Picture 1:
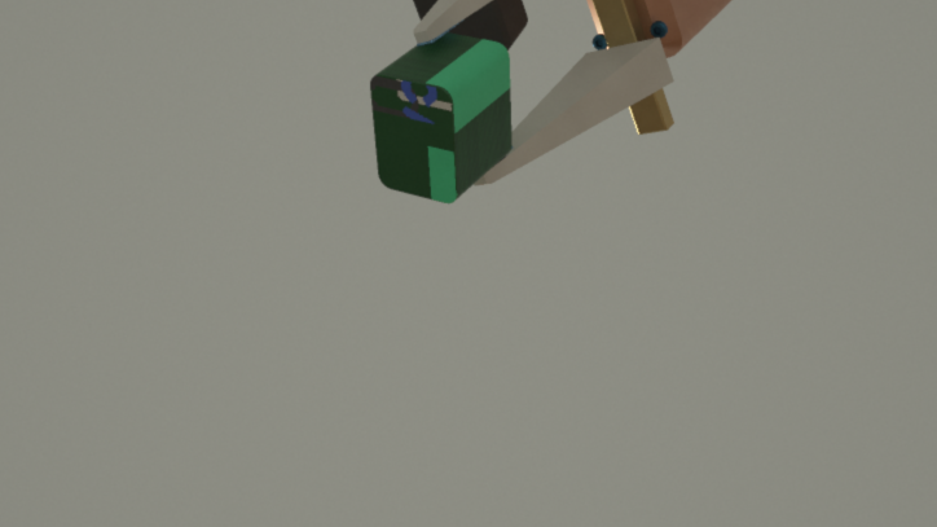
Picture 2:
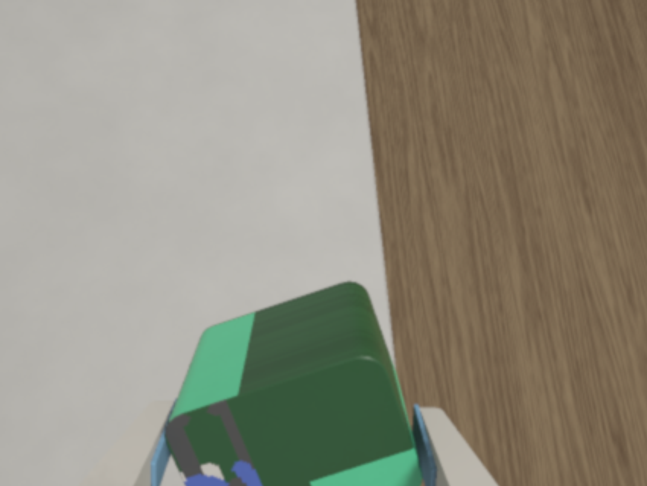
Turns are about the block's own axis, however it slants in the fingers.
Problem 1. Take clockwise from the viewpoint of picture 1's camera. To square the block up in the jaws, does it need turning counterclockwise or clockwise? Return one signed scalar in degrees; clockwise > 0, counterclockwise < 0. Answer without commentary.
-22
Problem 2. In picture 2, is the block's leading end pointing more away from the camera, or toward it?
away
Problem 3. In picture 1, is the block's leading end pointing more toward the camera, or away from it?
toward
